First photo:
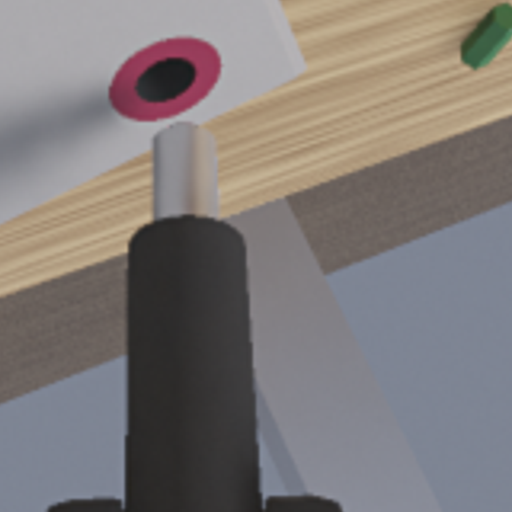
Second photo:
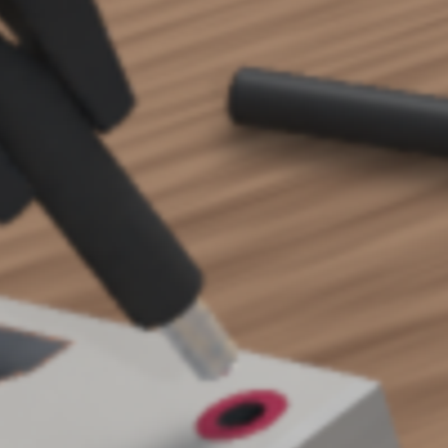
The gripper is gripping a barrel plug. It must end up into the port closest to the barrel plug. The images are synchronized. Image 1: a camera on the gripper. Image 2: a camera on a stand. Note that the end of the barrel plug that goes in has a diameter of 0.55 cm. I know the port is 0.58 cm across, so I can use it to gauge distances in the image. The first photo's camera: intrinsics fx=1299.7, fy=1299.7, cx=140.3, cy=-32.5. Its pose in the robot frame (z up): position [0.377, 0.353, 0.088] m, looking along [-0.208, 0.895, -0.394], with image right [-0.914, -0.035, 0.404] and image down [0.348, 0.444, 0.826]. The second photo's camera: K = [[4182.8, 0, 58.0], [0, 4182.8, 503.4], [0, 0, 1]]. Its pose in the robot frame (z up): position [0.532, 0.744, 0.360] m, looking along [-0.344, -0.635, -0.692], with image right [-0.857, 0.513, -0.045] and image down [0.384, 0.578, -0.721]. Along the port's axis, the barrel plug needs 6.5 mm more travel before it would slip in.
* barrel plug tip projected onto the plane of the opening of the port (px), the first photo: (159,82)
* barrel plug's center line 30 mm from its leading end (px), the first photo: (192,486)
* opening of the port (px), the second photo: (241,415)
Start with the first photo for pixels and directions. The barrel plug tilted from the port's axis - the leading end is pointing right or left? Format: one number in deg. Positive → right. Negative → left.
18
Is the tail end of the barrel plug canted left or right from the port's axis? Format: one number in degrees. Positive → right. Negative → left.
-18
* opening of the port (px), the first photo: (165,80)
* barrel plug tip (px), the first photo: (183,136)
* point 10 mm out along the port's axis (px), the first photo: (204,165)
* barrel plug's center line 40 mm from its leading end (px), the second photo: (19,107)
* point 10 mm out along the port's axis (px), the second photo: (216,336)
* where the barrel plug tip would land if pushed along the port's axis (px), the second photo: (236,417)
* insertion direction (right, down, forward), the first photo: [-0.31, -0.65, 0.69]
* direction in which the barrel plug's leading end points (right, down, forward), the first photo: [0.00, -0.72, 0.70]
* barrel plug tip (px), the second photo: (220,367)
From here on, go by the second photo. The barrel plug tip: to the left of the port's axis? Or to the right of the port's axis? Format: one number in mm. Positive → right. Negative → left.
-0.6
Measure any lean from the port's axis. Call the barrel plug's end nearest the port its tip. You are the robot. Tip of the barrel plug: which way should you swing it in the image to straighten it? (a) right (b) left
b
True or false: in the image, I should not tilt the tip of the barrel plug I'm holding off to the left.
False
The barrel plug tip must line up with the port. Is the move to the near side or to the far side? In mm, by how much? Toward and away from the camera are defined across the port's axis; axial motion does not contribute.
far side, 0.2 mm
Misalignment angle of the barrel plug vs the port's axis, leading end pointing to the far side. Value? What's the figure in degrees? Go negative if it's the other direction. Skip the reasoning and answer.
8
